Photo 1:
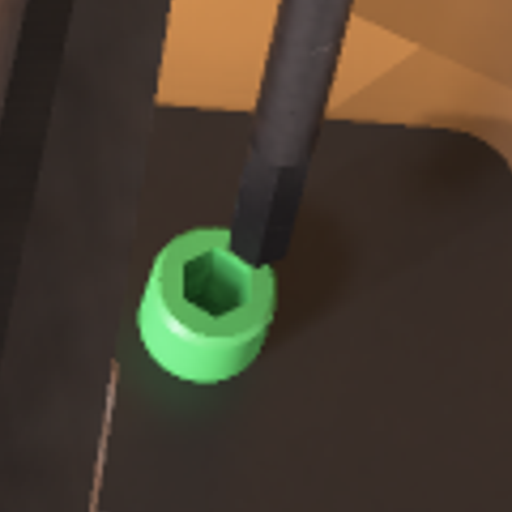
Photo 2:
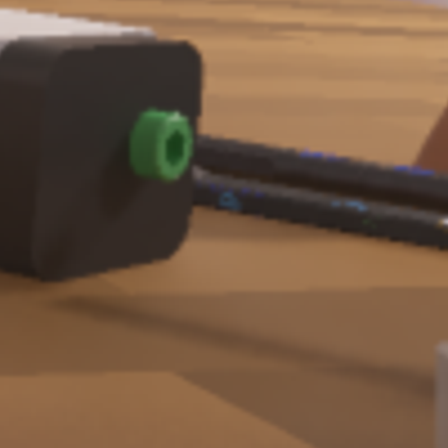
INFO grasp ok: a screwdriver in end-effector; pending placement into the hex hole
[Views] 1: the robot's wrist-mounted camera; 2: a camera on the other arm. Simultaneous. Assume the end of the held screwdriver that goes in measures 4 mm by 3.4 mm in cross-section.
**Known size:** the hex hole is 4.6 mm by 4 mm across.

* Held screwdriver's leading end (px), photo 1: (258, 240)
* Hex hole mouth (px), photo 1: (216, 282)
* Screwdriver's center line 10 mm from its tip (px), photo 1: (283, 135)
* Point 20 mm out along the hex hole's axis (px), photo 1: (291, 71)
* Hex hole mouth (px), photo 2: (175, 148)
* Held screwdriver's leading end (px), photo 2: (201, 154)
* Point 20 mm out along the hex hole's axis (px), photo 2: (327, 176)
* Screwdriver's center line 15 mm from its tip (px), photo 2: (321, 175)
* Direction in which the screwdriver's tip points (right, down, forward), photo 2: [-0.83, -0.11, 0.54]
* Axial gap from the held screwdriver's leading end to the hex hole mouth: 0.46 cm
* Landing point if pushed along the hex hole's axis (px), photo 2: (168, 148)
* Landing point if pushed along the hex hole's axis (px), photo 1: (241, 286)

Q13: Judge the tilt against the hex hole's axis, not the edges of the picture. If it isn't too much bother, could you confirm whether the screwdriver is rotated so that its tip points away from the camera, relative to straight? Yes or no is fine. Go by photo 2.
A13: No

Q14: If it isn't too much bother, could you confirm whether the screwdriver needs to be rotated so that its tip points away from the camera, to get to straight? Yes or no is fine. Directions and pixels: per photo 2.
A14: Yes

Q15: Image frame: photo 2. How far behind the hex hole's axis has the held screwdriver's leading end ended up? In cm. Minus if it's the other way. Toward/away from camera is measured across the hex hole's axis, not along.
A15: -0.16
